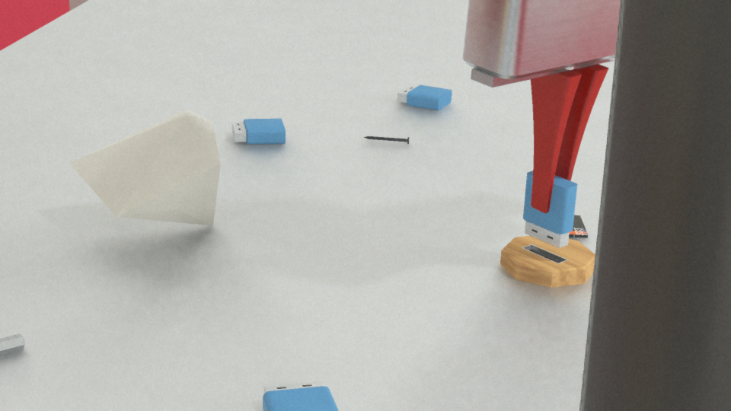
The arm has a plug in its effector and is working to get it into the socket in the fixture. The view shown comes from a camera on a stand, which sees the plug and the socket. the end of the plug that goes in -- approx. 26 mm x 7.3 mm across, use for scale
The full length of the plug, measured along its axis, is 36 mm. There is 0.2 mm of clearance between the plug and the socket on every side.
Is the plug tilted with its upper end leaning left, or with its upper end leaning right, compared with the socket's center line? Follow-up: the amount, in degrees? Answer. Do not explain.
0°

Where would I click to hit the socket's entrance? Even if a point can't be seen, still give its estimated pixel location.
(544, 253)

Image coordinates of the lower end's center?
(546, 239)

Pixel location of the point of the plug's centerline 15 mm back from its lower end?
(548, 214)

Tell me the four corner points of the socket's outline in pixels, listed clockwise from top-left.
(522, 247), (531, 244), (567, 259), (558, 263)

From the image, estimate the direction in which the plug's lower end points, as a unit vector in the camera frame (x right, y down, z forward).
[-0.04, 0.93, 0.36]

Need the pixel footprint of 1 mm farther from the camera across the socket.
0.7

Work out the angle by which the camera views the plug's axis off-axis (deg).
68°
